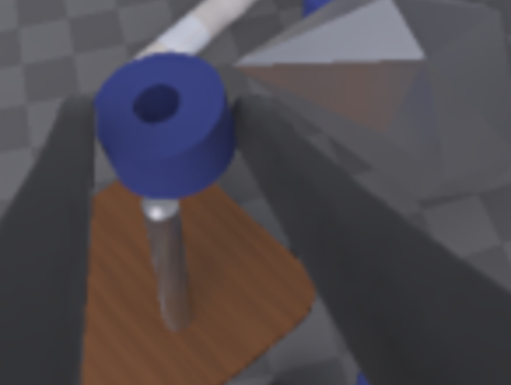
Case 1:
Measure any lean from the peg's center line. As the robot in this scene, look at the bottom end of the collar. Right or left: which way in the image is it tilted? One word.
right

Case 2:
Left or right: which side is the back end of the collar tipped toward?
Left

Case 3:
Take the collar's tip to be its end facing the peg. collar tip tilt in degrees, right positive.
9

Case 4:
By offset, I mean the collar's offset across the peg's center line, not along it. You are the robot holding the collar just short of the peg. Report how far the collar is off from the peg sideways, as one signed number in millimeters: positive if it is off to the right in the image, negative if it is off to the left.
+3.8 mm

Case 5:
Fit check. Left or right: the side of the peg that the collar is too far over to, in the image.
Right

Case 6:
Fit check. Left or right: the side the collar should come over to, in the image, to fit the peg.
Left

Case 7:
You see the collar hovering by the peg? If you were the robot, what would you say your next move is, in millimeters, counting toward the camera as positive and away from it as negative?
-6.8 mm
